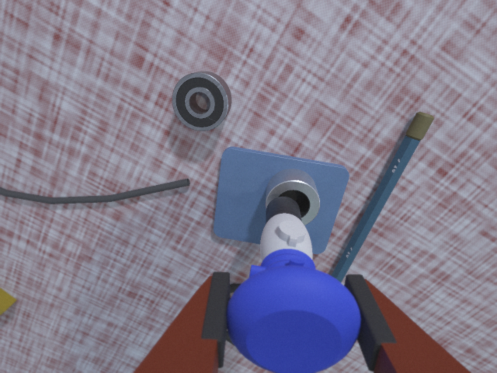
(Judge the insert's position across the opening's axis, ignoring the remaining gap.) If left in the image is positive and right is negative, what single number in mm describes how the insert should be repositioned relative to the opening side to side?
-5 mm
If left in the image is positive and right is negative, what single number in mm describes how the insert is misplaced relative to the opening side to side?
+5 mm
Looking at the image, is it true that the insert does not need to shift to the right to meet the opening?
No
